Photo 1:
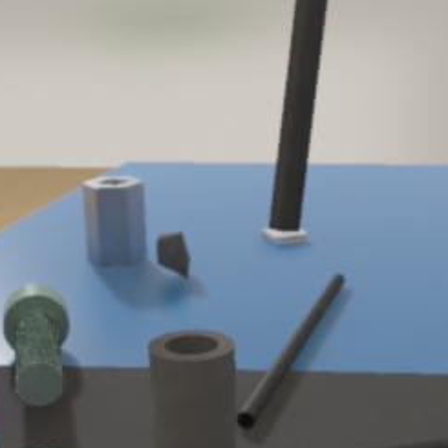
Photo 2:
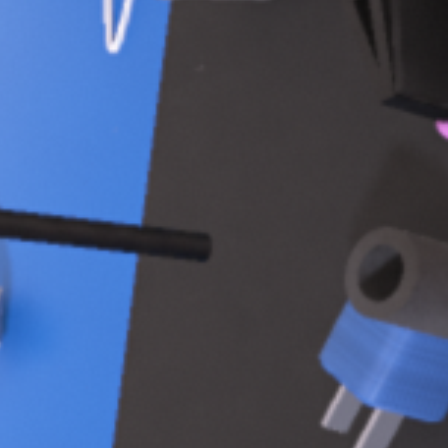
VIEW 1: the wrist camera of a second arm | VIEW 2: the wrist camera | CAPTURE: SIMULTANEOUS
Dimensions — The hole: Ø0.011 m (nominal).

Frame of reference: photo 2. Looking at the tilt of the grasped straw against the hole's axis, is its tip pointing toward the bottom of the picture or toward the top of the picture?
Up
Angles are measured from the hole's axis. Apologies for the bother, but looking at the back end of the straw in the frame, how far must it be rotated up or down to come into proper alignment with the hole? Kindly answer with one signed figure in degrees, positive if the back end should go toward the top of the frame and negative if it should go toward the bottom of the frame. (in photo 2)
+8°
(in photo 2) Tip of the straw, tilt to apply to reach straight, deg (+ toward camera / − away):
-5°
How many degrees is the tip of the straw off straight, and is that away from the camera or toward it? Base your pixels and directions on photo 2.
5°, toward the camera
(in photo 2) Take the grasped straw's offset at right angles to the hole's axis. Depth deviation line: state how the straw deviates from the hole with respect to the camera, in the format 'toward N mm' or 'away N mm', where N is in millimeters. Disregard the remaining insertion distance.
away 18.2 mm
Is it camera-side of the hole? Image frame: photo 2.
No.
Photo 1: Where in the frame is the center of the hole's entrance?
(191, 344)
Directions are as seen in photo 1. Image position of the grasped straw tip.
(283, 229)
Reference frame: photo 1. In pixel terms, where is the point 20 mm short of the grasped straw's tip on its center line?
(296, 123)
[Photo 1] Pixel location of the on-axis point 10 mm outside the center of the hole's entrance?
(189, 296)
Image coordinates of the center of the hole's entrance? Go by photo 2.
(379, 272)
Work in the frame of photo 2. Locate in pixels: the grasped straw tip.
(204, 247)
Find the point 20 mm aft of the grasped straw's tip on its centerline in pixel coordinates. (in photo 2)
(108, 236)
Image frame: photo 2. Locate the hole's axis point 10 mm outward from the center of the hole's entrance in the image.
(332, 259)
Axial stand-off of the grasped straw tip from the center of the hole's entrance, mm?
23.8 mm
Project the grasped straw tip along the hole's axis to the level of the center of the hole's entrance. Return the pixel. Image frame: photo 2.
(309, 276)
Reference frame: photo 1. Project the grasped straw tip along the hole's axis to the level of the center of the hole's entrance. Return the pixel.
(285, 347)
